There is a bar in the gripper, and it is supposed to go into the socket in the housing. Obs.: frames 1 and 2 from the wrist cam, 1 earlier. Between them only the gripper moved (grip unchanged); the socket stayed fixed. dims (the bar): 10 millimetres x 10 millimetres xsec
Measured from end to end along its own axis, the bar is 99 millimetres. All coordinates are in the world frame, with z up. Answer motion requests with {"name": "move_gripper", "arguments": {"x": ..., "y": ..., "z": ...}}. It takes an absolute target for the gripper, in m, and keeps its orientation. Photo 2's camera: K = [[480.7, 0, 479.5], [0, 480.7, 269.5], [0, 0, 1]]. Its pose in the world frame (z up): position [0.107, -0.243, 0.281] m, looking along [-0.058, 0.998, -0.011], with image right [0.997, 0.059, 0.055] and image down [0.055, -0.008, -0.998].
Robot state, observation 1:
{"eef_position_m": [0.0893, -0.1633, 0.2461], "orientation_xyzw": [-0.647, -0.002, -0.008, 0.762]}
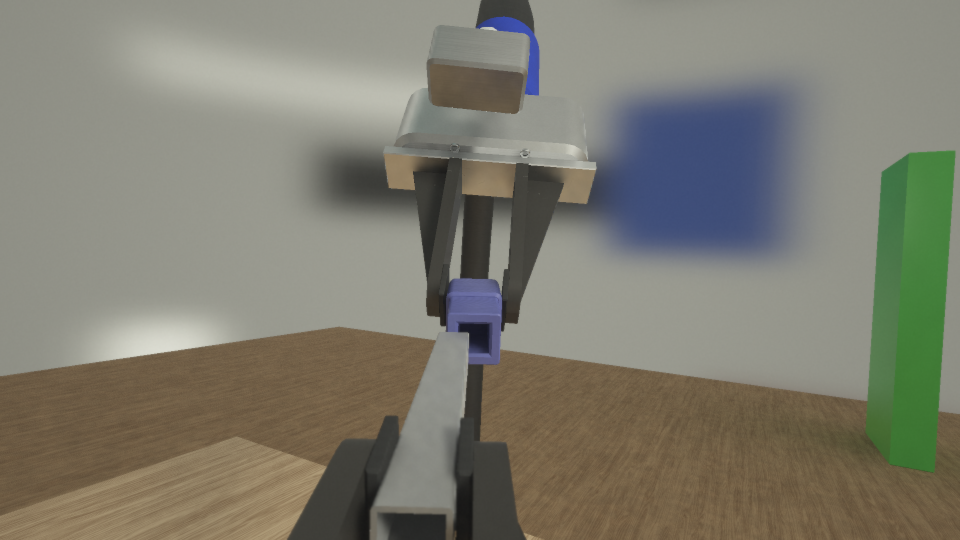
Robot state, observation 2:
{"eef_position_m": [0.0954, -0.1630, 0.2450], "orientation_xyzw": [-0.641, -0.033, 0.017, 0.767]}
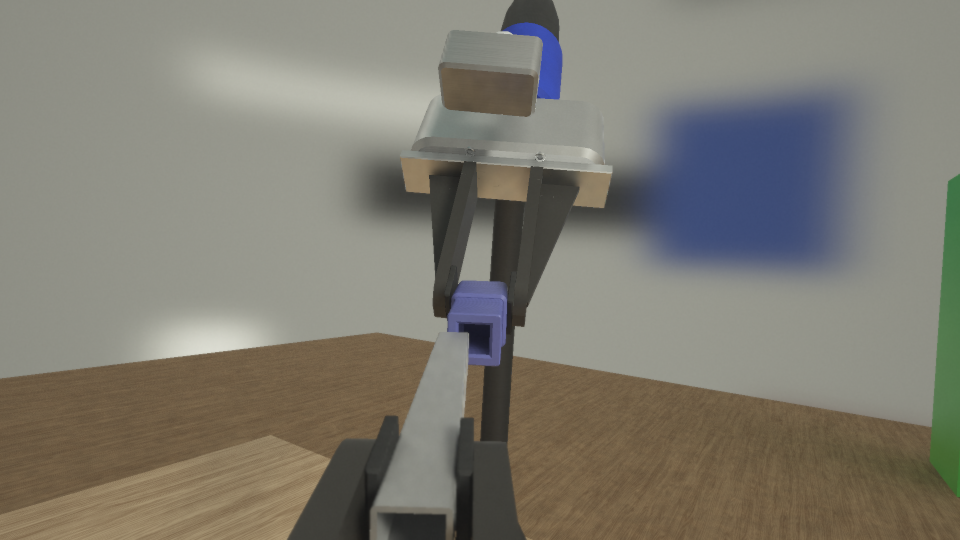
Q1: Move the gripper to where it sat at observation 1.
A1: {"name": "move_gripper", "arguments": {"x": 0.0893, "y": -0.1633, "z": 0.2461}}
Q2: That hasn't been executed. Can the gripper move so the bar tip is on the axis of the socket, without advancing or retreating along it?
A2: {"name": "move_gripper", "arguments": {"x": 0.1019, "y": -0.1634, "z": 0.2475}}
